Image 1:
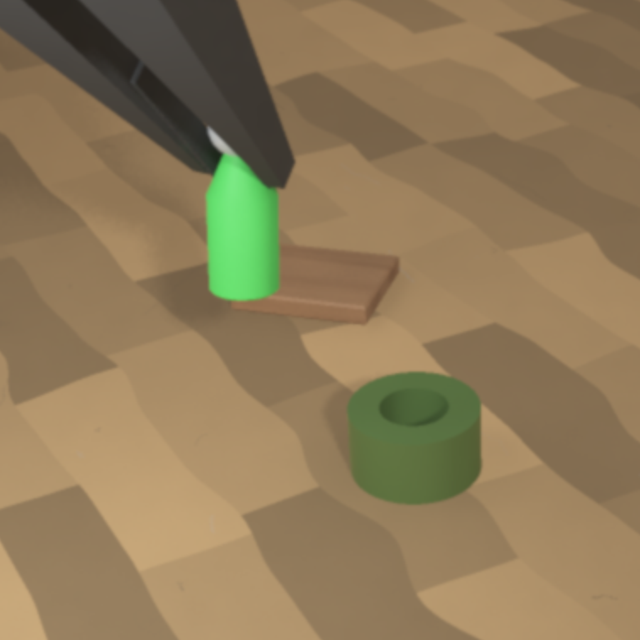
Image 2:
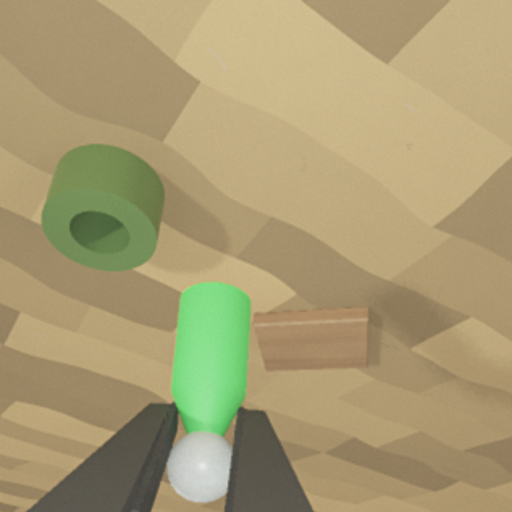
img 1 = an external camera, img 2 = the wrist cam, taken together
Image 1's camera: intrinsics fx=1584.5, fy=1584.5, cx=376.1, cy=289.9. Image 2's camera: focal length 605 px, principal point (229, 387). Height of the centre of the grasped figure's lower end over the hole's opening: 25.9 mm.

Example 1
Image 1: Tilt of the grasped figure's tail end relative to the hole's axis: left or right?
Right
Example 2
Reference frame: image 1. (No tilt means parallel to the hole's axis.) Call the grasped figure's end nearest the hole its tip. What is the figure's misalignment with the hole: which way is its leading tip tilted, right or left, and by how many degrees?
Left, 3.2 degrees
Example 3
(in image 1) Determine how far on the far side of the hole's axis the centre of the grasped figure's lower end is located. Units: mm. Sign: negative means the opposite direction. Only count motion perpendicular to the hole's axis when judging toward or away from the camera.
5
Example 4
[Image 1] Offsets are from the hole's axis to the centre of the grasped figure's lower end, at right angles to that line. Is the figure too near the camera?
No
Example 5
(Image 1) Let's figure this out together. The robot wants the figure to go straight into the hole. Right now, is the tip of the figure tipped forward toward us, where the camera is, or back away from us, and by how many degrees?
Forward toward us, 6.9 degrees.
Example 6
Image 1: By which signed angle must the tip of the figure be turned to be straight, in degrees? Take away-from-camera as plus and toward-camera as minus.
+6.9°
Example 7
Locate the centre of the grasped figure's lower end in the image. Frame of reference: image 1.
(244, 288)
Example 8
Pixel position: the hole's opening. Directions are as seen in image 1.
(413, 406)
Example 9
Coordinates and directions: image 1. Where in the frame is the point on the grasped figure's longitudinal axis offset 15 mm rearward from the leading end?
(242, 214)
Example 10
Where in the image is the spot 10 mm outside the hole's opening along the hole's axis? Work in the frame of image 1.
(412, 363)
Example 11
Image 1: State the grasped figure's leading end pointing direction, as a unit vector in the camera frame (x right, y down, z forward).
[-0.01, 0.93, 0.37]
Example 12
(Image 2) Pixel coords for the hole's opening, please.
(99, 233)
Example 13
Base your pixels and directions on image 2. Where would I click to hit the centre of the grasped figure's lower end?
(216, 299)
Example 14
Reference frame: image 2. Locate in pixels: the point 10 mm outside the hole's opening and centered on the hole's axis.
(91, 267)
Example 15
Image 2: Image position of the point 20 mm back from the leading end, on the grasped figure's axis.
(208, 397)
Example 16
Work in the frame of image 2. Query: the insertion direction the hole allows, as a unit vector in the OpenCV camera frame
[0.08, -0.87, 0.49]
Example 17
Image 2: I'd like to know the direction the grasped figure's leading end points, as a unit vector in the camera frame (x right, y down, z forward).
[0.06, -0.93, 0.37]
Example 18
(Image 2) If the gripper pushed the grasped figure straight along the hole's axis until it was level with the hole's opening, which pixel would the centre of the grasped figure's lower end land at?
(227, 201)
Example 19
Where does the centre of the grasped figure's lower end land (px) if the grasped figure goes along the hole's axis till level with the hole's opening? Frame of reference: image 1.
(255, 402)
